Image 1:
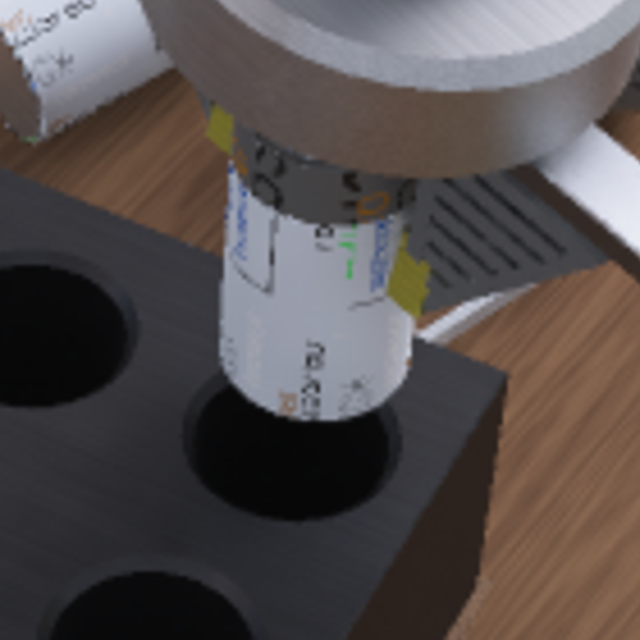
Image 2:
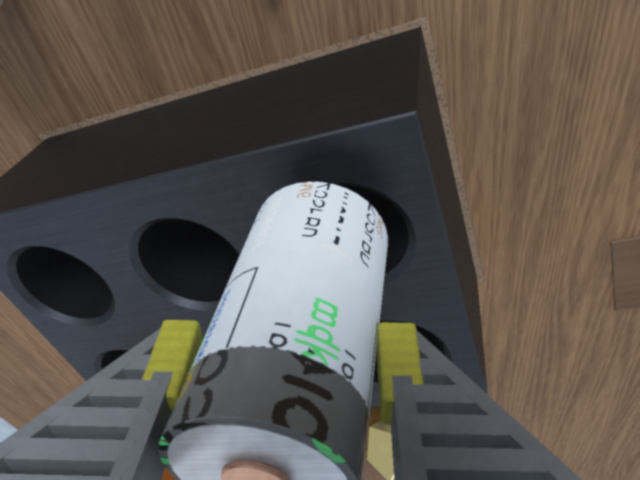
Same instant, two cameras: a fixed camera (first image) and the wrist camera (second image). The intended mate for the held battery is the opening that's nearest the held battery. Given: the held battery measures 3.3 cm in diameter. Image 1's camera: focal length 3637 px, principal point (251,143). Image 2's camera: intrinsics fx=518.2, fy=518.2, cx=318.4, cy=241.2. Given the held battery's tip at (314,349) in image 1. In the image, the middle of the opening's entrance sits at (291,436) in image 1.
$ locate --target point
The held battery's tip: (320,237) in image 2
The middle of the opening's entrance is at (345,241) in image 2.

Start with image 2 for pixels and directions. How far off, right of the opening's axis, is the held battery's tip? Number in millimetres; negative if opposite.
-6.6

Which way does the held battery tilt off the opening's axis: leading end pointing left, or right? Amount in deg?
0 degrees

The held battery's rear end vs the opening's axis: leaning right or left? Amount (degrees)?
0 degrees

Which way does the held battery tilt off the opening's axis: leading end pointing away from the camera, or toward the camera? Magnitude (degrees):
0 degrees

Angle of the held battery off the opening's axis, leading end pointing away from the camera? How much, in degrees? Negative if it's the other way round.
0

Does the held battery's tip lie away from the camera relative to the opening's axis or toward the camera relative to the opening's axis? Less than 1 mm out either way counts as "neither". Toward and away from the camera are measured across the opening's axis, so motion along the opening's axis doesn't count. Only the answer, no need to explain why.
toward
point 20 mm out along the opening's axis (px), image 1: (298,359)
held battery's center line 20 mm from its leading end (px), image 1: (321,270)
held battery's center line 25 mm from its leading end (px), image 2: (301,311)
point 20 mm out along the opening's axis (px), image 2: (335,292)
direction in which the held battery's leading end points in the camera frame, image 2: [0.17, -0.63, 0.76]
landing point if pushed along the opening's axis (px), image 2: (327,211)
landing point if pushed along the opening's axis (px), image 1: (310,391)
